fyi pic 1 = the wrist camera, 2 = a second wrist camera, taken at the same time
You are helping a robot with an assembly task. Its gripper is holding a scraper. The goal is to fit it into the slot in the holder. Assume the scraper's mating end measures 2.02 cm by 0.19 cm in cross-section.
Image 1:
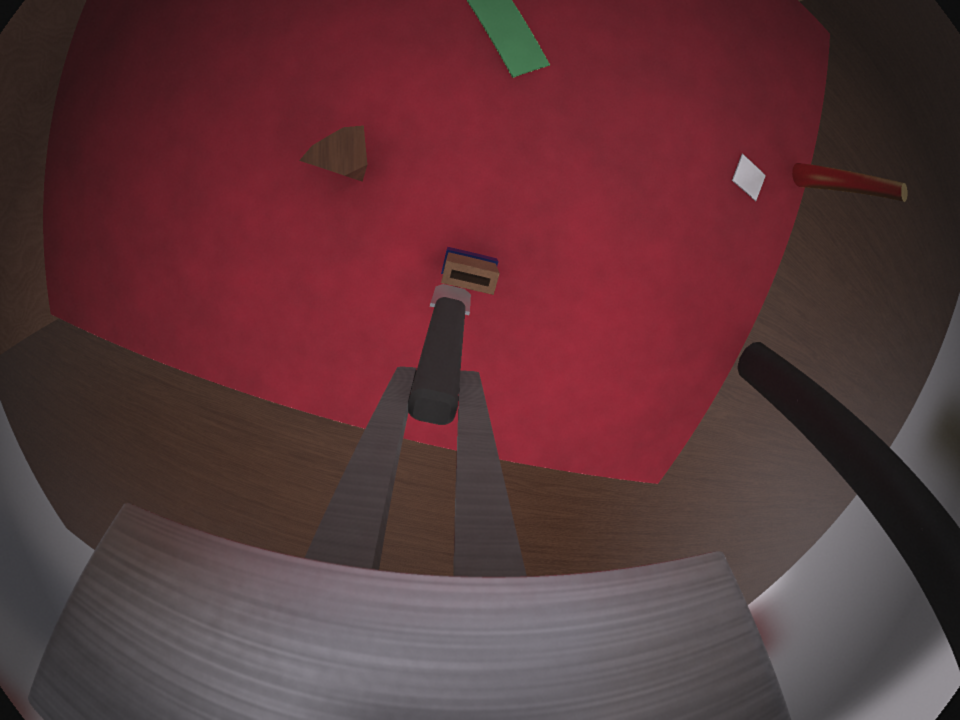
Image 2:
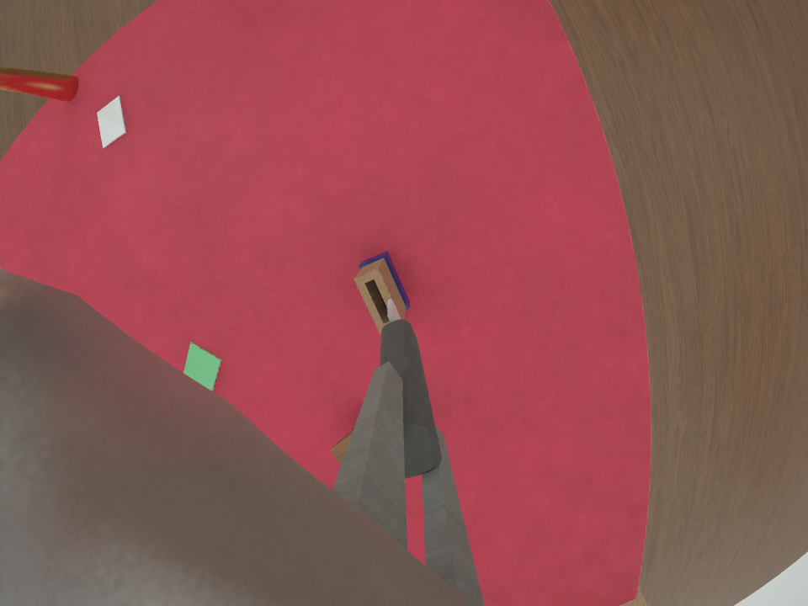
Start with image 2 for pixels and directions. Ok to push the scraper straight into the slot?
No. Tilt the scraper's back end 4 degrees left and 2 degrees farther from the camera, pivoting on its tip. Move the scraper 10.4 mm left and 2.1 mm closer to the camera. Then guide it straight in.
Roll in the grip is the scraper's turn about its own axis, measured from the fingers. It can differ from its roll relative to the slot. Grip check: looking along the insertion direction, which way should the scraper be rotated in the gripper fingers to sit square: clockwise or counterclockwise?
Counterclockwise
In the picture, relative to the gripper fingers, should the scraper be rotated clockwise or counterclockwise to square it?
It should be rotated counterclockwise.
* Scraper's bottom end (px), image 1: [453, 287]
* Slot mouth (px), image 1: [470, 278]
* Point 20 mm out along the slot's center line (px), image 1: [470, 286]
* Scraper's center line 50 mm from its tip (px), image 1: [447, 323]
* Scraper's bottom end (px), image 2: [397, 313]
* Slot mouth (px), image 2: [378, 301]
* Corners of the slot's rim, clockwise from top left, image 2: [364, 283], [374, 279], [392, 320], [383, 323]
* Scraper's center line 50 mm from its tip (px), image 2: [400, 351]
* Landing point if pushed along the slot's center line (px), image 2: [397, 311]
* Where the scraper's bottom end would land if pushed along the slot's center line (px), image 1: [454, 285]
